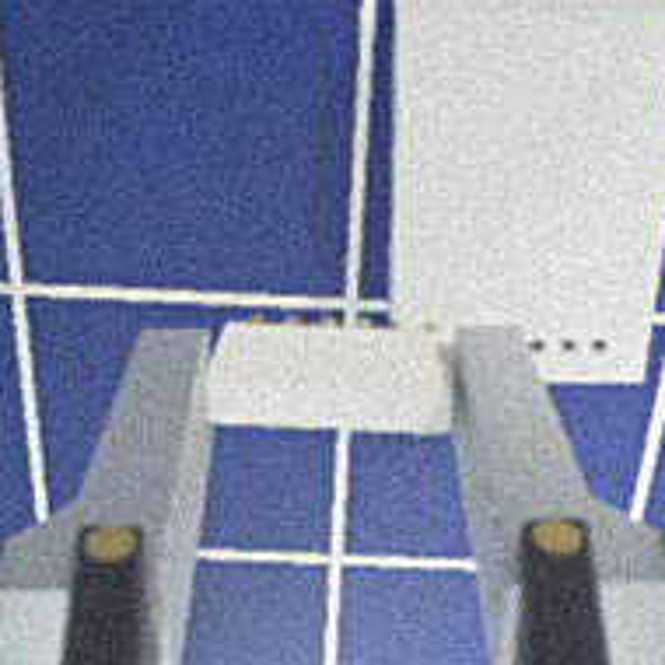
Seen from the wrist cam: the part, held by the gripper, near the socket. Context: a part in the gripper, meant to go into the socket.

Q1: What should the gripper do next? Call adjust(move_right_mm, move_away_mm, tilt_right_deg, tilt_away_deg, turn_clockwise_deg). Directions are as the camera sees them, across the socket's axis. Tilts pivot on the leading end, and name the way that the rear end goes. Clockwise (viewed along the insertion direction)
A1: adjust(26.7, 19.2, 5, 3, 0)

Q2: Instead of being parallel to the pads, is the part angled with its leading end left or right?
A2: right
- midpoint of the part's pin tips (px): x=344, y=323
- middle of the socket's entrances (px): x=521, y=347
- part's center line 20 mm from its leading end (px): x=330, y=393
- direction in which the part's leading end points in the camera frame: [0.09, -0.48, 0.87]
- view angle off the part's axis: 27°
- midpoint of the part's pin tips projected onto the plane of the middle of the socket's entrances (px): x=345, y=266
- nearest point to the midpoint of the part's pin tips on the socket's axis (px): x=537, y=409
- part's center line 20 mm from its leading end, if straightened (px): x=343, y=398
